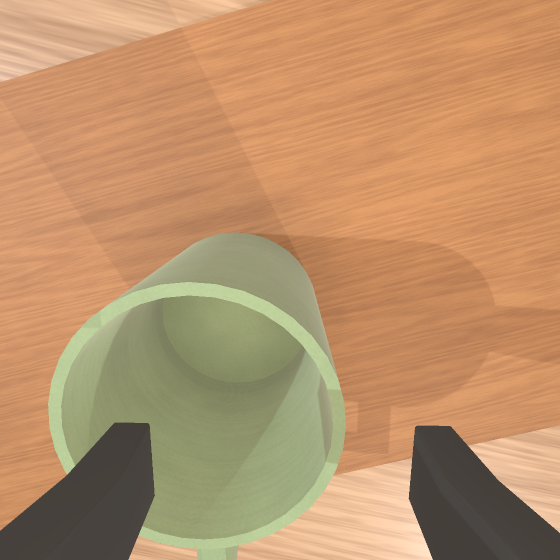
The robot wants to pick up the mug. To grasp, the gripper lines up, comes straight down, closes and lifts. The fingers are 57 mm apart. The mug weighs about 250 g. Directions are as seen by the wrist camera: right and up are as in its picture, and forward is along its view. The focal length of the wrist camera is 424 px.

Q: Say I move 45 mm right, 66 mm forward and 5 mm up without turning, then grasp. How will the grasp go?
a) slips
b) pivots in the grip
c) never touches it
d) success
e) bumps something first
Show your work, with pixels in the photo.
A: Open fingertips: (325, 373) and (477, 374)
Their height above the table: 58 mm
Way in: a finger hits the mug at (318, 473).
Answer: e
